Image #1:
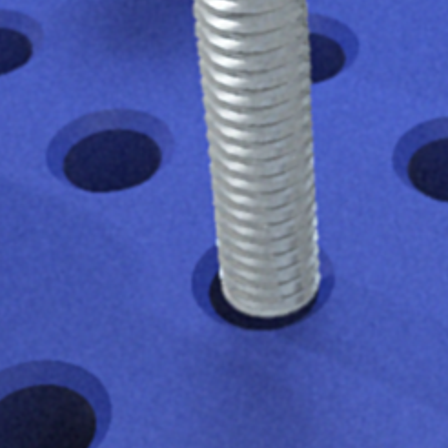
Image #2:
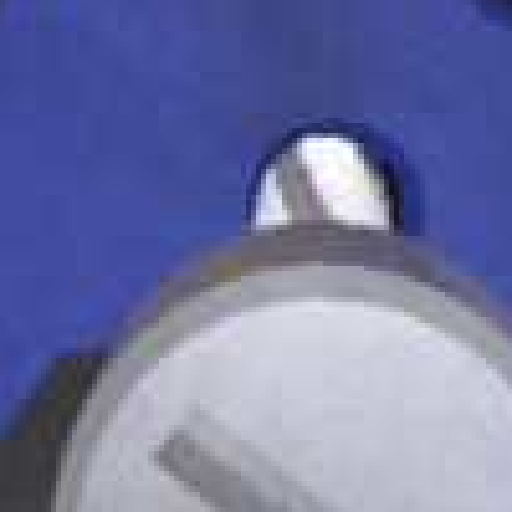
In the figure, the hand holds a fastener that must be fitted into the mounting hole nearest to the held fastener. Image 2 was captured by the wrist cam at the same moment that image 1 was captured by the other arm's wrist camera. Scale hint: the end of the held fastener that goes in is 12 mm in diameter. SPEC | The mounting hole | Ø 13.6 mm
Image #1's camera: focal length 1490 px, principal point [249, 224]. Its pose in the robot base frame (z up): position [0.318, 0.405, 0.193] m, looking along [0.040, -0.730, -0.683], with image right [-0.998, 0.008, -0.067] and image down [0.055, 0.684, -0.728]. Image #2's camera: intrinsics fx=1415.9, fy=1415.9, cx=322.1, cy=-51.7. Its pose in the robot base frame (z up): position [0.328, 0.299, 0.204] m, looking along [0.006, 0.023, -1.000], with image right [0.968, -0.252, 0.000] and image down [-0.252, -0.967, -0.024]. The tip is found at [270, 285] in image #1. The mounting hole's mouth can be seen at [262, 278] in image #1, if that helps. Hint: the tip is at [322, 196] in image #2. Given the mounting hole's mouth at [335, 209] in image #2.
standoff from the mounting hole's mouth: 0.0003 m
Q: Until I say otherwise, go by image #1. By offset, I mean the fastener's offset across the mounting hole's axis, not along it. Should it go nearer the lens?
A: No
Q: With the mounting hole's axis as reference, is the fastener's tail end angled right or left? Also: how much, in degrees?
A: 0°
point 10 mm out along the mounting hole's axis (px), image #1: [257, 218]
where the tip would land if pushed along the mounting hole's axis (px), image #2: [322, 196]
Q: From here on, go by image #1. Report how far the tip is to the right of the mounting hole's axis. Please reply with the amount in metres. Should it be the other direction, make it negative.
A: 0.0009
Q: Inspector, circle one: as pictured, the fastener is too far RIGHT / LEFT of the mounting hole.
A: Right
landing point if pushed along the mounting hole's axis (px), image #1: [270, 287]
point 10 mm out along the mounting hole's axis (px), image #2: [336, 226]
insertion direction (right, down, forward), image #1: [0.07, 0.73, 0.68]
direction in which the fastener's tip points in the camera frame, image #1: [0.06, 0.75, 0.66]
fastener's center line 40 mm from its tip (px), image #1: [250, 5]
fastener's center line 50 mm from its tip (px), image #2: [322, 339]
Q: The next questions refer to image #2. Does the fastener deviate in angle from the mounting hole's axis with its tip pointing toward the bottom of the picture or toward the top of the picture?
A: up
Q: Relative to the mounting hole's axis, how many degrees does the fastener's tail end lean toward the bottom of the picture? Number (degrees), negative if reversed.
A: 2
